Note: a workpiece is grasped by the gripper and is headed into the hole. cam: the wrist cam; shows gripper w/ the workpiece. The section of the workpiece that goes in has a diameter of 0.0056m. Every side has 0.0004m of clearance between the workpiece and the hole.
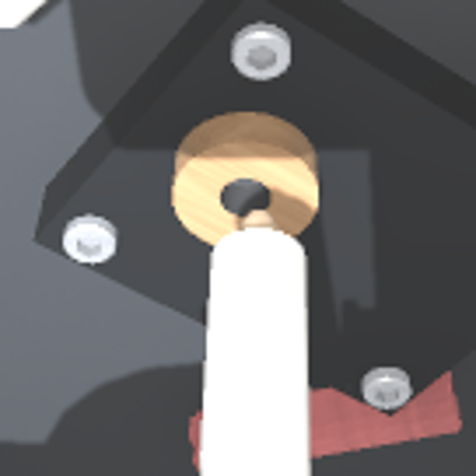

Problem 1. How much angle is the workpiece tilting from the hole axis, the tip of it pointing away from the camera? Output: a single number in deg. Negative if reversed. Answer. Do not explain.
-7
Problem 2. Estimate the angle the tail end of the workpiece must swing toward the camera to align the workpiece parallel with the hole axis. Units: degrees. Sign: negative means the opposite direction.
7
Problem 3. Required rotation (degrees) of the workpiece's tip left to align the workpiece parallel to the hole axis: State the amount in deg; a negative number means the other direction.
1
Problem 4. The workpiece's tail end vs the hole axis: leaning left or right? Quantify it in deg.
1 degree left
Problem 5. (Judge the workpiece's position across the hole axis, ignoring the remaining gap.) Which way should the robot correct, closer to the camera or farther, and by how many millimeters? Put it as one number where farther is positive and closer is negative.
+9 mm
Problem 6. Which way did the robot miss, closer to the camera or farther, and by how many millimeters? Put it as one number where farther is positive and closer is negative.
-9 mm
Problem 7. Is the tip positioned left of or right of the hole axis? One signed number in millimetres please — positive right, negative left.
2
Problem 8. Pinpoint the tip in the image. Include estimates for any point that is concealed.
(259, 217)
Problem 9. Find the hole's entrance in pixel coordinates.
(245, 197)
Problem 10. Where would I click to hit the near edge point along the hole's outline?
(245, 178)
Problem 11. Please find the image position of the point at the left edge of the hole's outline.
(219, 197)
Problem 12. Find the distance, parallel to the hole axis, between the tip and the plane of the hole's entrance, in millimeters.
12 mm
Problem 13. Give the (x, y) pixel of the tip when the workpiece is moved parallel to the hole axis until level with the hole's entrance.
(259, 143)
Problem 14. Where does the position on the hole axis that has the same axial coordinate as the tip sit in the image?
(244, 273)
